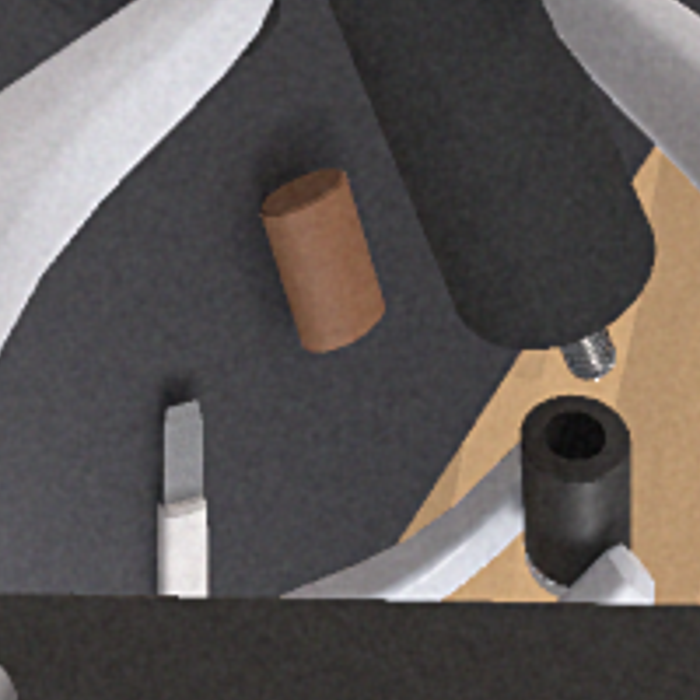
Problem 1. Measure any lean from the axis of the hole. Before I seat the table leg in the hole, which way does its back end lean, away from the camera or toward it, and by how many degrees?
Toward the camera, by 6 degrees.

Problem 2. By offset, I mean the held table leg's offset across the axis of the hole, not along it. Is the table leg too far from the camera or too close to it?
Too far from the camera, by 5 mm.

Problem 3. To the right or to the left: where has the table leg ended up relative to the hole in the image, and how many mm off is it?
To the right, 3 mm

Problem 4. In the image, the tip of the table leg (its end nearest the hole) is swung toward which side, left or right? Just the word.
right
